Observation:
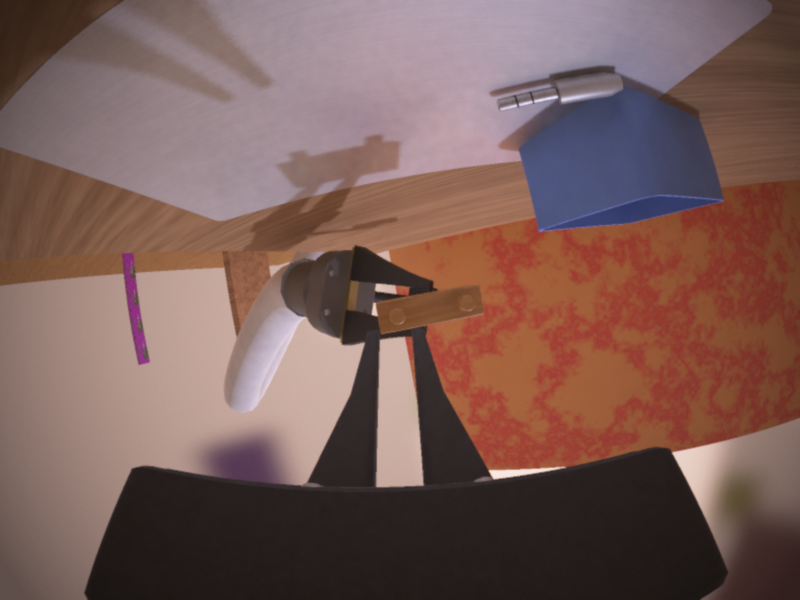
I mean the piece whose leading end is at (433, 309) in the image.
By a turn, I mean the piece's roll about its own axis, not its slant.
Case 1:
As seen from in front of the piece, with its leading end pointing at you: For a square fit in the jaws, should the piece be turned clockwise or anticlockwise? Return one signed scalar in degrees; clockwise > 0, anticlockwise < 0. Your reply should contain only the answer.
19
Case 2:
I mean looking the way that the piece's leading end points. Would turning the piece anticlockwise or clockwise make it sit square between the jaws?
Anticlockwise
